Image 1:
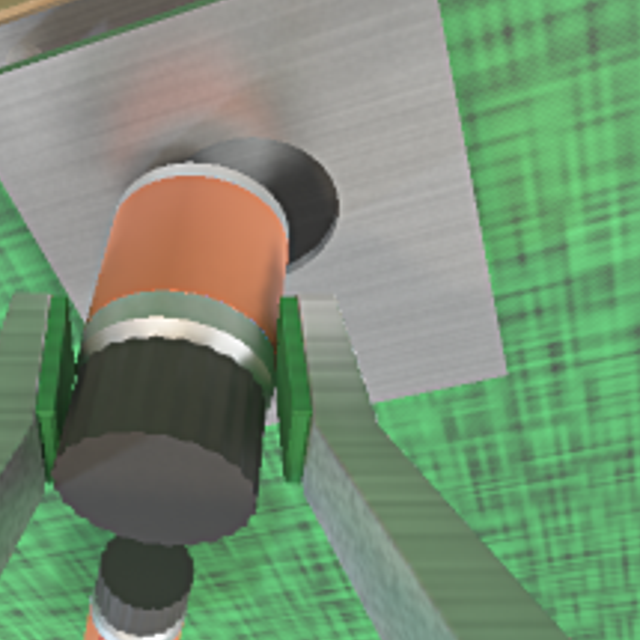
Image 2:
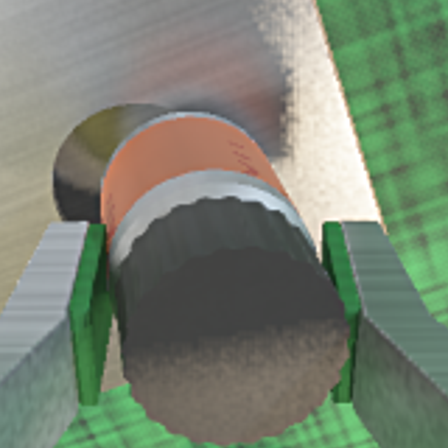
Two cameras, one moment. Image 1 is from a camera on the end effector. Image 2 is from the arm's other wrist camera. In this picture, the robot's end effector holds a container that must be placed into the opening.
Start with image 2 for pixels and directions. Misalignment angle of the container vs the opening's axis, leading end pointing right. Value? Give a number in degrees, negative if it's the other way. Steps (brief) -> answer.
Leading end at (185, 191)
30 mm back along its center line: (219, 296)
If it were straight, that would be at (187, 317)
The difference has a component of 31.1 px right
At about 9.76 px/mm, that's 31.1 / 9.76 = 3.2 mm
Its rear end leans asin(3.2 / 30) = 6° that way, so its leading end points left
Answer: -6
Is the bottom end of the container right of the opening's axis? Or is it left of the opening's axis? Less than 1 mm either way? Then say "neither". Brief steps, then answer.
Leading end at (185, 191), opening at (141, 189)
Gap along the axis ≈ 1.4 mm
Pushed straight in, it lands at (185, 186)
Its miss has a component of 44.6 px right
Scale that way ≈ 7.6 px/mm
Offset = 44.6 / 7.6 = 5.9 mm
Answer: Right
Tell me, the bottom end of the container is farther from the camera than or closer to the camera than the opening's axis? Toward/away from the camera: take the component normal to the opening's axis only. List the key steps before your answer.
Image 2: leading end at (185, 191), opening at (141, 189)
Image 1: leading end at (203, 221), opening at (248, 214)
Let g be the gap along the axis, d the offset away from image 2's camera, and s the offset to the right in image 2
s ≈ 5.9 mm
In image 2 it looks -0.3 mm out along the axis: 0.43 g + 0.9 d - 0.05 s = -0.3
In image 1 it looks 0.6 mm out along the axis: 0.61 g - 0.78 d - 0.13 s = 0.6
Solving: g = 1.4 mm, d = -0.7 mm
Answer: Closer
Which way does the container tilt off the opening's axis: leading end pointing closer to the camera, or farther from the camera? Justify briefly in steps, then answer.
Leading end at (185, 191)
30 mm back along its center line: (219, 296)
If it were straight, that would be at (187, 317)
The difference has a component of 21.4 px closer to the camera
At about 8.24 px/mm, that's 21.4 / 8.24 = 2.6 mm
Its rear end leans asin(2.6 / 30) = 5° that way, so its leading end points farther from the camera
Answer: Farther
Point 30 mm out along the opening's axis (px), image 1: (255, 384)
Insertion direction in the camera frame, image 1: [0.03, -0.70, 0.72]
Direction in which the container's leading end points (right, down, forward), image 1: [0.14, -0.74, 0.65]
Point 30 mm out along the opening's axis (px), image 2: (130, 313)
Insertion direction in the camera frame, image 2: [-0.04, -0.55, 0.83]
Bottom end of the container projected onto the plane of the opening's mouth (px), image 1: (203, 214)
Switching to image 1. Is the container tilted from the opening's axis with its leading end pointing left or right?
Right
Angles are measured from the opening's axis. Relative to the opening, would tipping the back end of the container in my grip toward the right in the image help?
Yes
